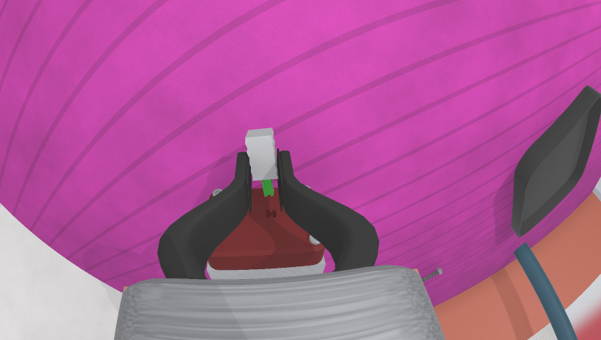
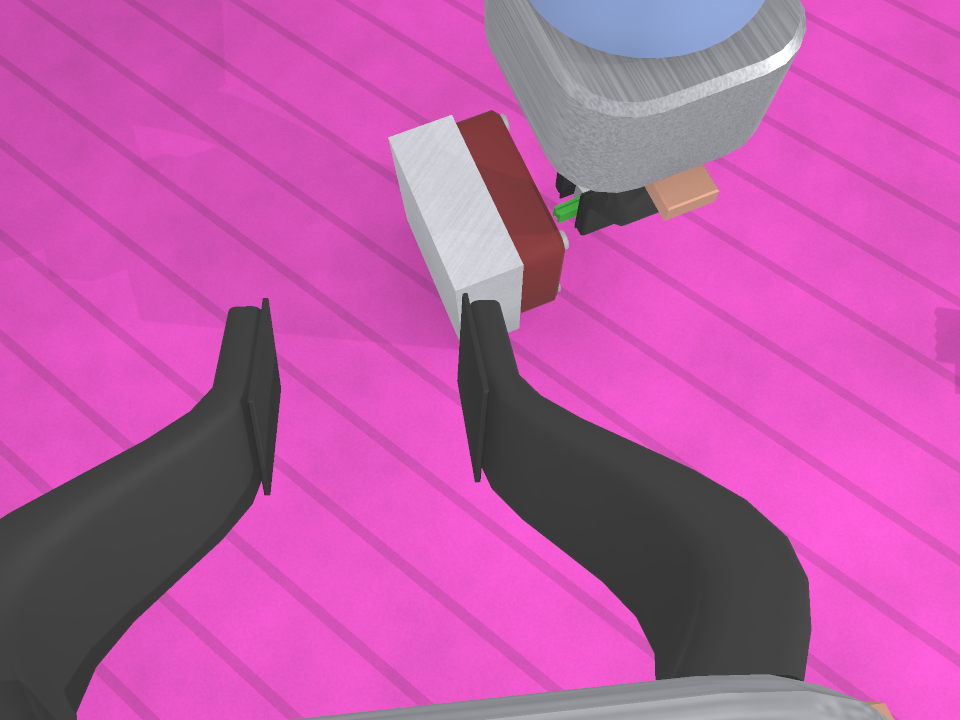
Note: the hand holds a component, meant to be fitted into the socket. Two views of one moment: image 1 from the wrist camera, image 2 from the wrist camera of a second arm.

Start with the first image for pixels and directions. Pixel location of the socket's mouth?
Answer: [271, 213]

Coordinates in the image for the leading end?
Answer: [269, 193]

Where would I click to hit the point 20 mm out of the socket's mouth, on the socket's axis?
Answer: [270, 183]

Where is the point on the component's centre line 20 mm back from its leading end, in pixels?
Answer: [263, 157]

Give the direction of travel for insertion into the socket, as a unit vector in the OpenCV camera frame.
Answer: [-0.06, 0.77, 0.63]

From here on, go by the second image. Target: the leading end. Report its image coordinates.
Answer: [556, 215]

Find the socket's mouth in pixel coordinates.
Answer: [532, 218]

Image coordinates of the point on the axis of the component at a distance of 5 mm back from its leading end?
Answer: [568, 210]

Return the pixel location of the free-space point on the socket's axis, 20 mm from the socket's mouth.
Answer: [586, 198]

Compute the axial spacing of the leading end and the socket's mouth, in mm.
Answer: 9 mm

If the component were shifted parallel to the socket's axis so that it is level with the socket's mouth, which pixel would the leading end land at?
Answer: [531, 224]

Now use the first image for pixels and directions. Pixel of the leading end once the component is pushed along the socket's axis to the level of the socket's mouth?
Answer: [269, 206]

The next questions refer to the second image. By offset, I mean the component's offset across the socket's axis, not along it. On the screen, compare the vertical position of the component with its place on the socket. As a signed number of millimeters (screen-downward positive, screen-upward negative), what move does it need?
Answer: -2 mm

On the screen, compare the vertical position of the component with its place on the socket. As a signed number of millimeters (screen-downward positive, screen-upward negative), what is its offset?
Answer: +2 mm

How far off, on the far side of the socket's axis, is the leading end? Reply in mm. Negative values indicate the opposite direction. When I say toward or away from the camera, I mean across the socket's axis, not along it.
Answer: 4

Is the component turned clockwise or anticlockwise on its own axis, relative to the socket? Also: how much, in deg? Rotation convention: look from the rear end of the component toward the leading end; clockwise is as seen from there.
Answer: Unclear from this view: somewhere between 22° clockwise and 10° anticlockwise. A closer look or another angle would help.

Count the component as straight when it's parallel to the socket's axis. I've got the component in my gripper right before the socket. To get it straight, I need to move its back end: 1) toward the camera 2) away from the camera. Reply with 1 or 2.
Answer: 1

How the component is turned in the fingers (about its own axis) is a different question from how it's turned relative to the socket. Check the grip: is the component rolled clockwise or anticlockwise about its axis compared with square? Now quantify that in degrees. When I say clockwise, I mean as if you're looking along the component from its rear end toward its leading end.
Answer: Unclear from this view: probably between 25° clockwise and 8° anticlockwise. A closer look or another angle would help.

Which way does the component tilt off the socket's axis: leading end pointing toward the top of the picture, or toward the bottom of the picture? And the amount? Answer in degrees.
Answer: Down, 2°

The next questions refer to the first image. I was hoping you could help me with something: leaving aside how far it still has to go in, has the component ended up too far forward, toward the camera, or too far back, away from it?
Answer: back
